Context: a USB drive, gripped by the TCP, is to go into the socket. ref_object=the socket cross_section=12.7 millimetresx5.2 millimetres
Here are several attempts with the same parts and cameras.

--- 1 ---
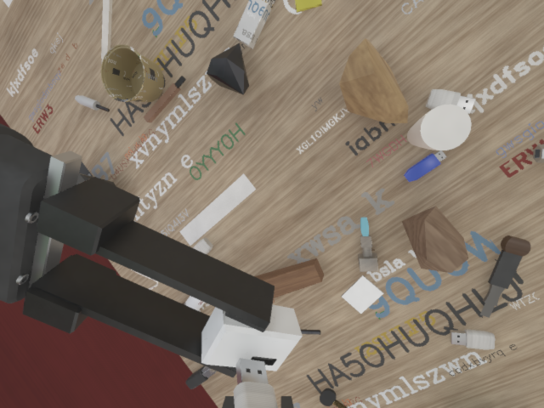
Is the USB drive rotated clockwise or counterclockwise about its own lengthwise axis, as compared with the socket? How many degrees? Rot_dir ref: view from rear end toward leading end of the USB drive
0°
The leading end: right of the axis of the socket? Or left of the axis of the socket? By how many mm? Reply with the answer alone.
6 mm left
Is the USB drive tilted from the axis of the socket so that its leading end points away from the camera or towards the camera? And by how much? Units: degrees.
7° away
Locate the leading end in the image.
(250,363)
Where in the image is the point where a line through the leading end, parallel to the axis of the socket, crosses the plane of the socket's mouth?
(249,356)
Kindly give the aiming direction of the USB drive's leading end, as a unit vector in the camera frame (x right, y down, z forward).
[-0.19, -0.39, 0.90]

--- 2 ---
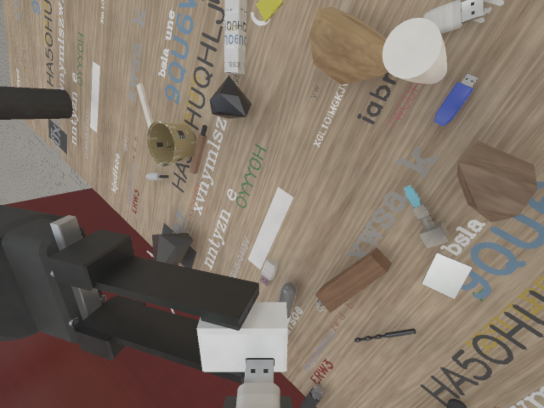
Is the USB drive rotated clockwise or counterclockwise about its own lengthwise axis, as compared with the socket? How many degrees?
0°
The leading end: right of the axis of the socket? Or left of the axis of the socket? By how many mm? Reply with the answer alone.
0 mm
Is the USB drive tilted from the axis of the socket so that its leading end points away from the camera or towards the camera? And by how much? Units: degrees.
0°
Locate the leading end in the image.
(260,362)
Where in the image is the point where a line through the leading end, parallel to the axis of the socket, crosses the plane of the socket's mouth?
(260,362)
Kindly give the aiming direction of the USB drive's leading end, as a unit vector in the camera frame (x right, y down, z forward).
[0.00, -0.40, 0.92]

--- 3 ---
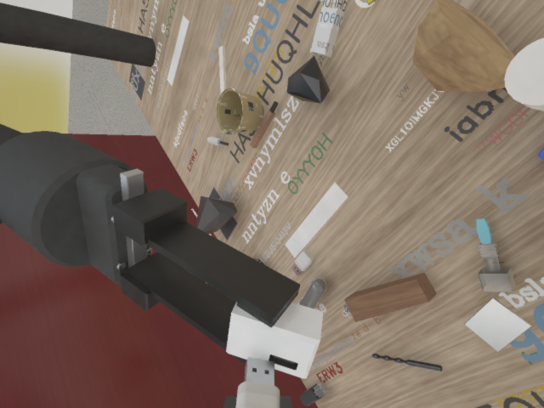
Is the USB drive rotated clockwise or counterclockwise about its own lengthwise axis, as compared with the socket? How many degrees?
4° clockwise
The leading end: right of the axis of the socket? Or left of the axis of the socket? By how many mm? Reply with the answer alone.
10 mm left
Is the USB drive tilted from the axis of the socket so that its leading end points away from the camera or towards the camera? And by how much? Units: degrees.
5° away
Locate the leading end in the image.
(260,362)
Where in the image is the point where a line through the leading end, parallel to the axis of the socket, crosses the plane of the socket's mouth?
(260,359)
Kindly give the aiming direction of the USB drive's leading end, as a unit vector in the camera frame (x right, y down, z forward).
[0.00, -0.40, 0.92]

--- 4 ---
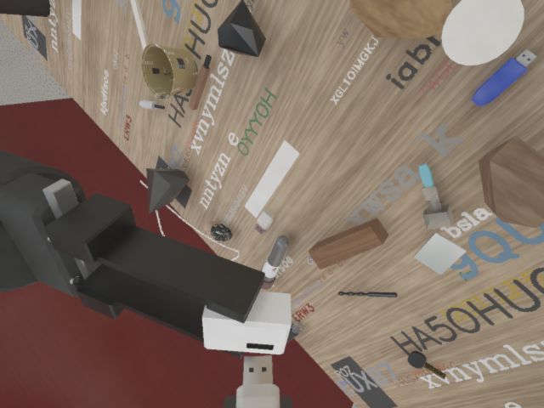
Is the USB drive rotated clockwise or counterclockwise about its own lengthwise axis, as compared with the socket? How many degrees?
6° counterclockwise
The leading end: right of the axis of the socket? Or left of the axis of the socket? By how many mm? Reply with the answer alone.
1 mm left
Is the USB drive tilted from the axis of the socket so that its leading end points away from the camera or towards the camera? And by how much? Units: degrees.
3° away
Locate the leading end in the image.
(258,358)
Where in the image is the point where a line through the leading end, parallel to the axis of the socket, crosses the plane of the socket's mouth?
(259,341)
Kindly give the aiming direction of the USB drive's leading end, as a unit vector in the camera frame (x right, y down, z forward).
[-0.04, -0.57, 0.82]

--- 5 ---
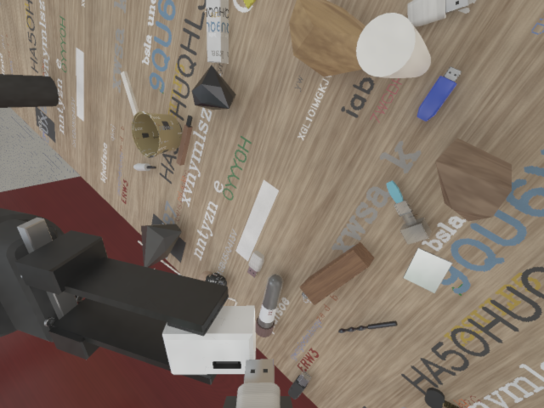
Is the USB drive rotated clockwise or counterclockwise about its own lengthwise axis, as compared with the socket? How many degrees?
3° counterclockwise
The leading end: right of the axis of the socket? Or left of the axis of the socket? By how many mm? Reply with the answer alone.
14 mm right
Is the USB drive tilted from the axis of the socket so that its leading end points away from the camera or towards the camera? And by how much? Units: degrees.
3° away
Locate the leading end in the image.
(260,362)
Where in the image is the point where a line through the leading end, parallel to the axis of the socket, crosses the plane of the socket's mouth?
(260,361)
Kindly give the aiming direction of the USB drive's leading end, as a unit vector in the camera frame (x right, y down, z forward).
[0.00, -0.40, 0.92]

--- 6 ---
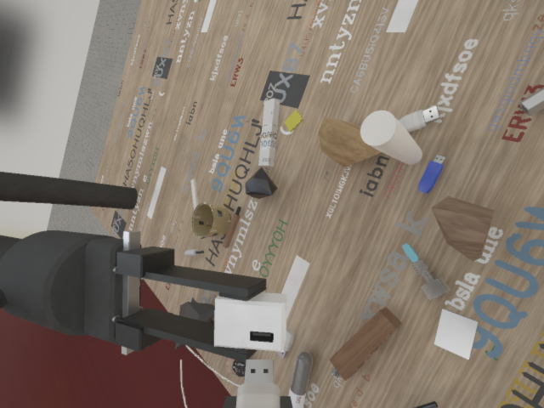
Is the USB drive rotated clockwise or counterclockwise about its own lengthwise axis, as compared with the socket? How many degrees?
0°
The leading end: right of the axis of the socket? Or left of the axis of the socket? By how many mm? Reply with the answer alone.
3 mm right
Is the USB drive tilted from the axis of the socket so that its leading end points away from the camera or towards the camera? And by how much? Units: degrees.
21° towards
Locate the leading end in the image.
(260,362)
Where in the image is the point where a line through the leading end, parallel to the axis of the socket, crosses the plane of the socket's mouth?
(267,335)
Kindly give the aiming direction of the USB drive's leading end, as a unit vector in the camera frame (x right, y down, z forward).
[0.00, -0.40, 0.92]

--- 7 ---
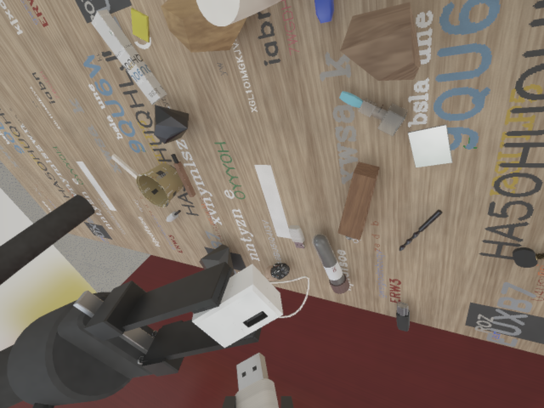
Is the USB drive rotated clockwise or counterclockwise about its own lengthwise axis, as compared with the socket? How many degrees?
4° clockwise
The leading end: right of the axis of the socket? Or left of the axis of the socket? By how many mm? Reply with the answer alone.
3 mm left
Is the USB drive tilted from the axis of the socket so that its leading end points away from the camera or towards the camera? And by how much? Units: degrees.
4° towards
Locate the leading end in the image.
(250,360)
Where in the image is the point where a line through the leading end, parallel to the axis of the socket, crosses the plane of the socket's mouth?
(249,319)
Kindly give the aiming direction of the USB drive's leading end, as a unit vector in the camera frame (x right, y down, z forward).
[-0.19, -0.49, 0.85]
